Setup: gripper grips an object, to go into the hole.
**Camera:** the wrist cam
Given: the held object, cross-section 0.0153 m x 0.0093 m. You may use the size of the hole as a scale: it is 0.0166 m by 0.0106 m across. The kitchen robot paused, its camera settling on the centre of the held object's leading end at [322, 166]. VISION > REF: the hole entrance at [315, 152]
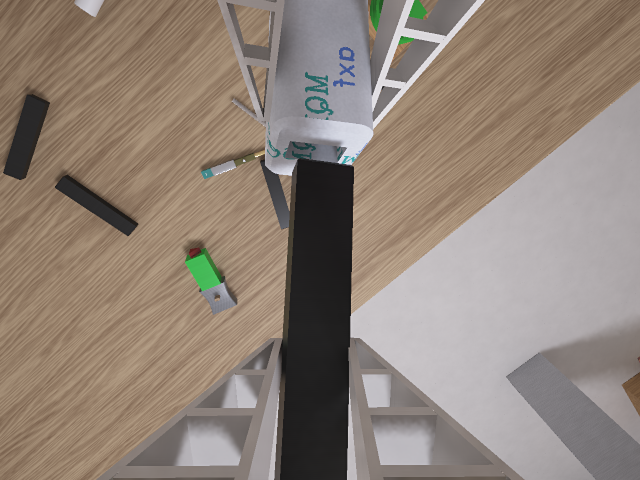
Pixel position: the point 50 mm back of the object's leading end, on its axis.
[314, 356]
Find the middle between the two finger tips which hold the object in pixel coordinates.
[314, 346]
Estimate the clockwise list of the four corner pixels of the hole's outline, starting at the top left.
[290, 141], [347, 147], [337, 163], [284, 157]
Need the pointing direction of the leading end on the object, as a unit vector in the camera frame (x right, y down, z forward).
[0.04, -0.98, 0.20]
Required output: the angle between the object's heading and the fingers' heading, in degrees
61°
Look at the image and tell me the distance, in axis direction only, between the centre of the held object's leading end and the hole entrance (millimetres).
7.0 mm
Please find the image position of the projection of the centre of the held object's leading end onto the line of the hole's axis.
[315, 174]
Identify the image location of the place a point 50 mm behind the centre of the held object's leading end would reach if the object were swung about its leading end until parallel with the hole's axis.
[323, 357]
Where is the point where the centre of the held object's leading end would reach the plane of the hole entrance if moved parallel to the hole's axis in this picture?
[322, 143]
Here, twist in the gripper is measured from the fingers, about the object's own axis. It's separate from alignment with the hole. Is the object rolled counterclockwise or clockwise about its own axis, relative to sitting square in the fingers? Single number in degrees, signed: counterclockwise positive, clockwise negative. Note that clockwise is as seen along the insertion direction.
-13
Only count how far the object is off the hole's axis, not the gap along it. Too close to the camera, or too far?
Too close.
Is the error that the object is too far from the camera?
No
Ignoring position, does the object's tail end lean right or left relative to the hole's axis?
left
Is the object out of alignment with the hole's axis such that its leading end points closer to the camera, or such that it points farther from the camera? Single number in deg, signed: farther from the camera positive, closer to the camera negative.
-2
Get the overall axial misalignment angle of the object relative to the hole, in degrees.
3°
